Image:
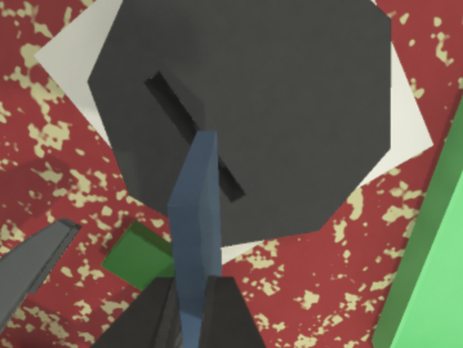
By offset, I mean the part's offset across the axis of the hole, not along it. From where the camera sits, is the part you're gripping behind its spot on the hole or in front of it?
Behind
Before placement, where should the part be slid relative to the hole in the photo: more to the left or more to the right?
It should be slid more to the left.
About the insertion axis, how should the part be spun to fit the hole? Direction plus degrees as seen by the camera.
CCW 33°
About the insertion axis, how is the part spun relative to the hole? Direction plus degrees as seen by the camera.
CW 33°
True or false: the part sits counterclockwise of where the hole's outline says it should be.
False.
